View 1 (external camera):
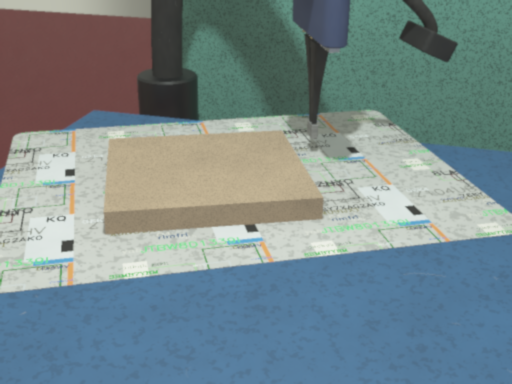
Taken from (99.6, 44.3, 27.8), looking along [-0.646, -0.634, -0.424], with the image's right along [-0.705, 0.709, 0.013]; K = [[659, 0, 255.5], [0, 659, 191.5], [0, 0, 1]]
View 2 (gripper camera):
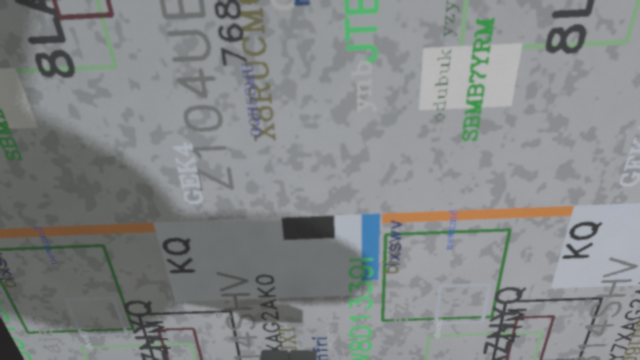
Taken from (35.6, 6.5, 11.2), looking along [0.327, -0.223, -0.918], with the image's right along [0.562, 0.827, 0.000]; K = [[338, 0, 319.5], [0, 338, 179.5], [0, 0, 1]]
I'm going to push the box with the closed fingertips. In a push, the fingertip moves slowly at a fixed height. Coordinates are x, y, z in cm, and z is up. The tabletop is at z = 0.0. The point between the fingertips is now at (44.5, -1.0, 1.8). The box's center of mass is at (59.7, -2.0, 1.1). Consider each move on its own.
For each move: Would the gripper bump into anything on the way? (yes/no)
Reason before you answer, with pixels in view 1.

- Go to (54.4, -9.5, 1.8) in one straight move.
Path of the gripper's tip: (312, 135) to (197, 137)
Height above the table: 1.8 cm to 1.8 cm
After 3.0 cm, a finger hits the box at (282, 135).
Answer: yes

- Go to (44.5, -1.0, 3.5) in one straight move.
Path of the gripper's tip: (312, 135) to (312, 121)
Height above the table: 1.8 cm to 3.5 cm
Nothing is in the way.
Answer: no
